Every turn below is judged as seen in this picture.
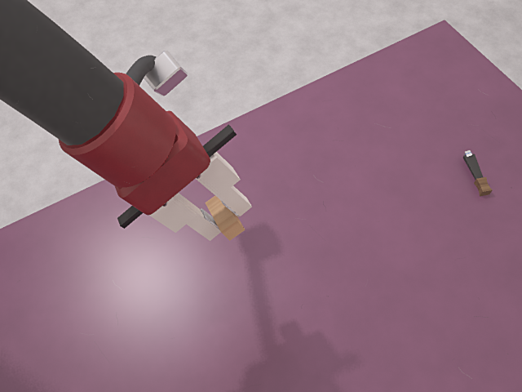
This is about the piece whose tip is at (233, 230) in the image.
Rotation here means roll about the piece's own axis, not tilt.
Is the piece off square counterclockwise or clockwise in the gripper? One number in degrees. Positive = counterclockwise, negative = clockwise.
-6
